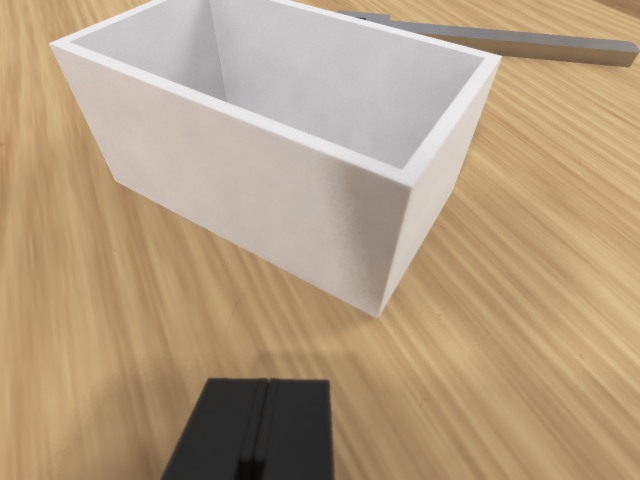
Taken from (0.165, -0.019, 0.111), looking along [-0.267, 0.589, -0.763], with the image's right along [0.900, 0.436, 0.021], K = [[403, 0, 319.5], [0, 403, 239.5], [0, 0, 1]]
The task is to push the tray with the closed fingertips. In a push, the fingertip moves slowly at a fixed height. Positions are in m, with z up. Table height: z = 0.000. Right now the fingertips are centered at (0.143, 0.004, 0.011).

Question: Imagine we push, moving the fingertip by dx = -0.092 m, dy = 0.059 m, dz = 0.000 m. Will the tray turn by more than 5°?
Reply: Yes

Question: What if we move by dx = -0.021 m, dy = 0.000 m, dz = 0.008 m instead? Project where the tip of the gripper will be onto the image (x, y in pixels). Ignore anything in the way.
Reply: (189, 363)
